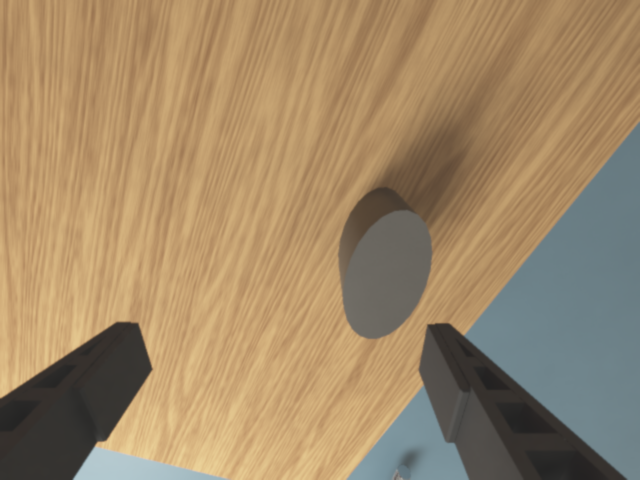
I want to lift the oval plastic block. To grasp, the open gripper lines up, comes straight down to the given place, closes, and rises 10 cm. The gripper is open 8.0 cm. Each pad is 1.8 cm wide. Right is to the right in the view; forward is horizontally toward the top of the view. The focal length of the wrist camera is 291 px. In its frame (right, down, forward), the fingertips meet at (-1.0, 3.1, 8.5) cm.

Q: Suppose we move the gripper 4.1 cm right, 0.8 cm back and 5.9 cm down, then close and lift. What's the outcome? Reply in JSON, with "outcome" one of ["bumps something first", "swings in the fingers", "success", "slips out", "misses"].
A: {"outcome": "success"}

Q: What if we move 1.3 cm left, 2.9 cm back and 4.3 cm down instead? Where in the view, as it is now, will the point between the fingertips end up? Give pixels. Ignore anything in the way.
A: (270, 325)

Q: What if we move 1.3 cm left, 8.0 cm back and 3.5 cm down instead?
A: (273, 416)
